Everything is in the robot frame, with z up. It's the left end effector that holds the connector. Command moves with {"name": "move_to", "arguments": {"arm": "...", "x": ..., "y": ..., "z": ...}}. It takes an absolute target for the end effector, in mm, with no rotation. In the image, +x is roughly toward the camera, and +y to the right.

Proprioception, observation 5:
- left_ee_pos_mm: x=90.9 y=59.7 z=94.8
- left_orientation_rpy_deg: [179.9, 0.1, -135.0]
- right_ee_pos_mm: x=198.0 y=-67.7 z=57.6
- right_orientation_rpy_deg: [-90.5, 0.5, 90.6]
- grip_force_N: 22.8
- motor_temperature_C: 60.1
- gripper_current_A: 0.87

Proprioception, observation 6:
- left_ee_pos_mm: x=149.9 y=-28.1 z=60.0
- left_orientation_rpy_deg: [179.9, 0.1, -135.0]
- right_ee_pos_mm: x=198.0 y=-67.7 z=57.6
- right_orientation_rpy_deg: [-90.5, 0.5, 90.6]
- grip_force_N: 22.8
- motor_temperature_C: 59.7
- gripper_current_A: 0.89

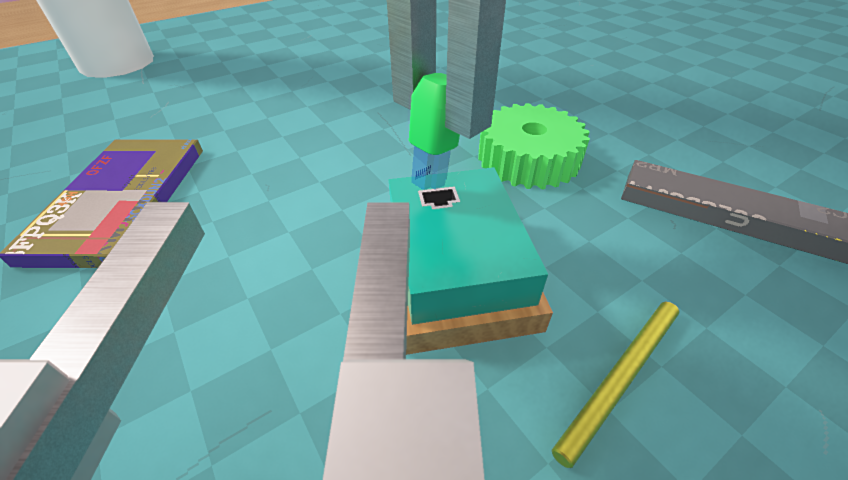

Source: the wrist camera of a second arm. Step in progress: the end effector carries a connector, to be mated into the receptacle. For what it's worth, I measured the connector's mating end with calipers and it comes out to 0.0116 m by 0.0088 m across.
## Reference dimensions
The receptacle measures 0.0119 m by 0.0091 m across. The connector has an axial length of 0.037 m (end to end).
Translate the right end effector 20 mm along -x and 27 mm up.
{"name": "move_to", "arguments": {"arm": "right", "x": 178.0, "y": -67.7, "z": 84.6}}
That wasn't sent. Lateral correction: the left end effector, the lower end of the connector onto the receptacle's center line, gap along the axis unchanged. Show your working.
Now at x=149.9 y=-28.1 z=60.0
Move by x=-0.6 y=3.7 z=0.0
x: 149.9 - 0.6 = 149.3
y: -28.1 + 3.7 = -24.4
z: 60.0 + 0.0 = 60.0
Answer: {"name": "move_to", "arguments": {"arm": "left", "x": 149.3, "y": -24.4, "z": 60.0}}
